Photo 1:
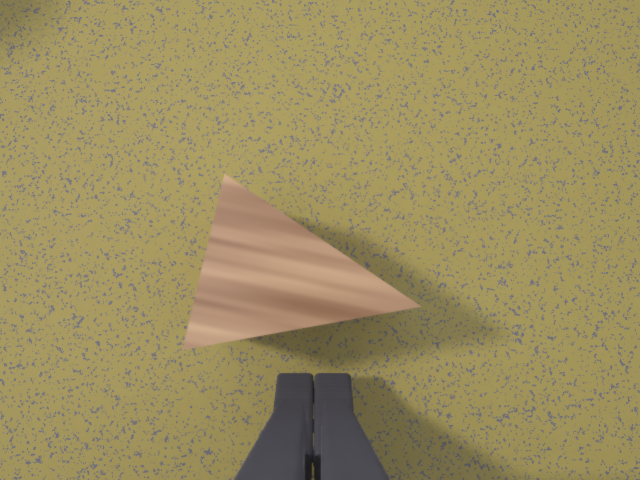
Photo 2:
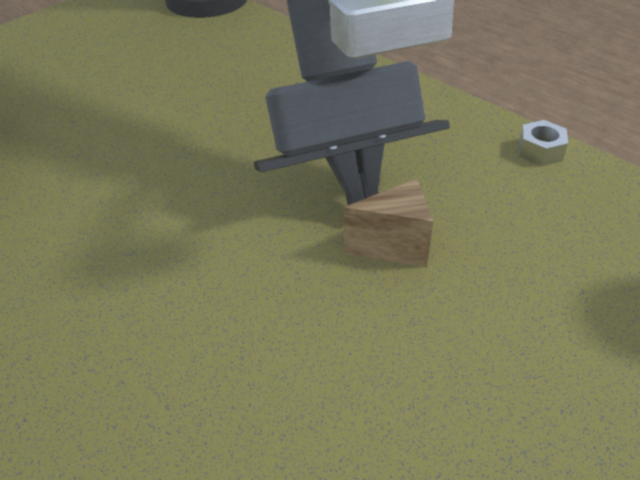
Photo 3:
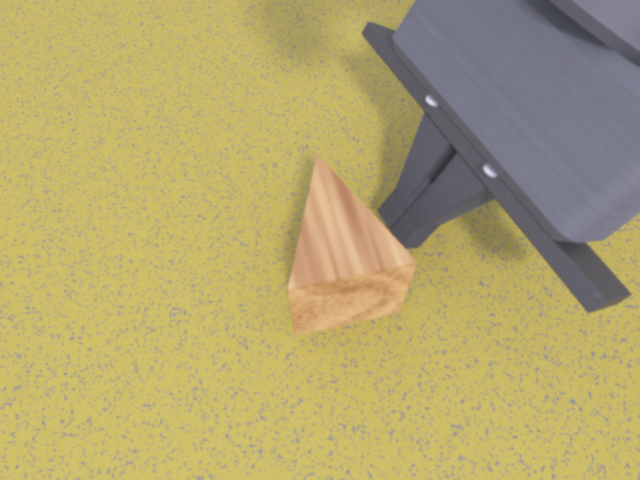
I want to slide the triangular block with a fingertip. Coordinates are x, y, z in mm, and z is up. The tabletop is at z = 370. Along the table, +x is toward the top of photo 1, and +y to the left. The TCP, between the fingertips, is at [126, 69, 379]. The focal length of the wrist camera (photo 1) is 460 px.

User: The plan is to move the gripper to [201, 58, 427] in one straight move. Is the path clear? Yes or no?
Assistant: No
